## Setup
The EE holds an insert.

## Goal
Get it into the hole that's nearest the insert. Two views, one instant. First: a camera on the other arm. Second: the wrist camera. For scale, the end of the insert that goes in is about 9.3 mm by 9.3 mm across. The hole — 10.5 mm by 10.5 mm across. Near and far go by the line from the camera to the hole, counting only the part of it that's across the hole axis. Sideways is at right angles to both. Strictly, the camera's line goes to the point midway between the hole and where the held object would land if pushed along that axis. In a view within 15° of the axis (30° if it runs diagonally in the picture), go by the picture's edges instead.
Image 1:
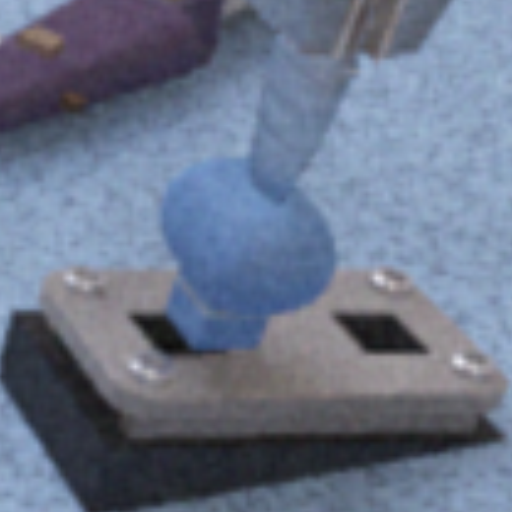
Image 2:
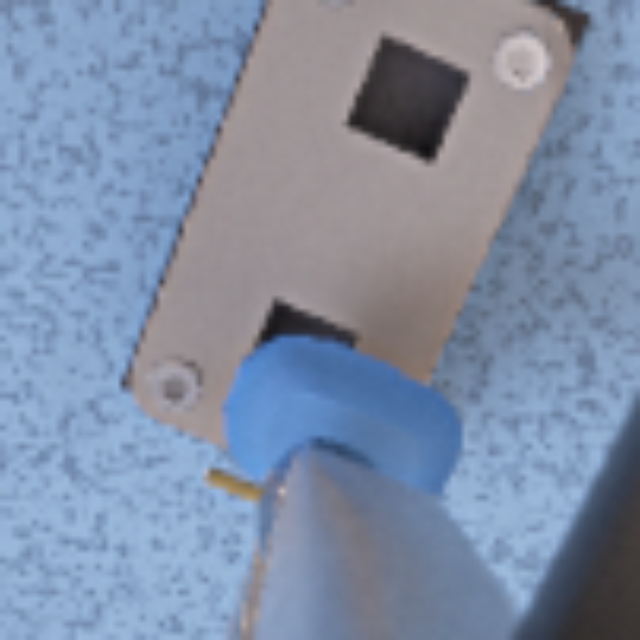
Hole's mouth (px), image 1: (177, 334)
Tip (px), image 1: (210, 330)
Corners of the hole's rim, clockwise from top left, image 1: (125, 313), (194, 312), (229, 355), (158, 356)
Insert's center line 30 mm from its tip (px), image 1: (290, 118)
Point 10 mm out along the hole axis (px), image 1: (201, 269)
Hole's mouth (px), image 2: (299, 356)
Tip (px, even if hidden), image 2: (348, 388)
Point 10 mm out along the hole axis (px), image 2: (294, 386)
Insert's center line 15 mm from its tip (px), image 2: (343, 435)
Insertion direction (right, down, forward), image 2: [0.01, -0.48, 0.88]
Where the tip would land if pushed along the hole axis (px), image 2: (350, 375)
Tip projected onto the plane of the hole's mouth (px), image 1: (199, 359)

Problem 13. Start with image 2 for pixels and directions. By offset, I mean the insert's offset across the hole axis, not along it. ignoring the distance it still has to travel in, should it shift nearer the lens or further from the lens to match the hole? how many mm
nearer the lens, 1 mm

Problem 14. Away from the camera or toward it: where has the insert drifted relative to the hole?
Away from it

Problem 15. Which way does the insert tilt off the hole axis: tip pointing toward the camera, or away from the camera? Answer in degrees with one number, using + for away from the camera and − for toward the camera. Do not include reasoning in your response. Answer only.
0.0

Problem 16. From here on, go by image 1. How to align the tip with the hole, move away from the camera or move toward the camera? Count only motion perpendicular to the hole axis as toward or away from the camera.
Away

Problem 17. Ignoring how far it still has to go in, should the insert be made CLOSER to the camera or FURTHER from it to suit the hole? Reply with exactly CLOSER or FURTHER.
FURTHER

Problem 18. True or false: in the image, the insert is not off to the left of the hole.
True
